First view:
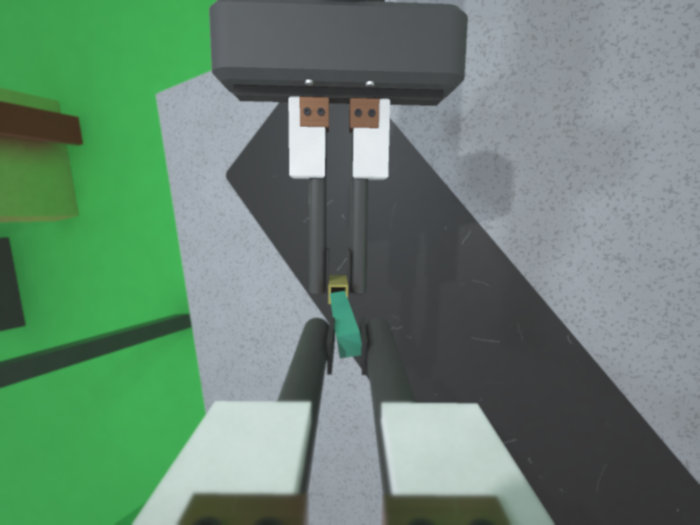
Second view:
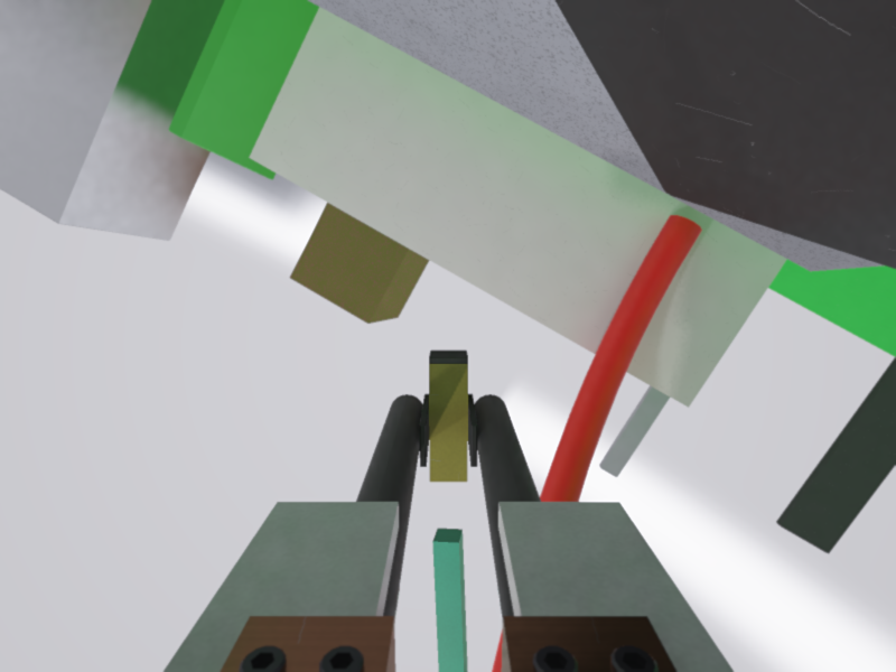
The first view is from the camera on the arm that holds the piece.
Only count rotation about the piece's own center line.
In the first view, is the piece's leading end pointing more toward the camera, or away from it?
away

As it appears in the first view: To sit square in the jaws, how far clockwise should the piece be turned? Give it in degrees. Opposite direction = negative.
+9

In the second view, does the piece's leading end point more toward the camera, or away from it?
toward

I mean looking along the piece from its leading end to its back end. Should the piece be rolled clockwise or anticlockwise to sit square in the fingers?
anticlockwise

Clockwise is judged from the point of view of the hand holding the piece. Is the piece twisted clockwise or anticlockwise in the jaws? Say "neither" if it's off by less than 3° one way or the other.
anticlockwise
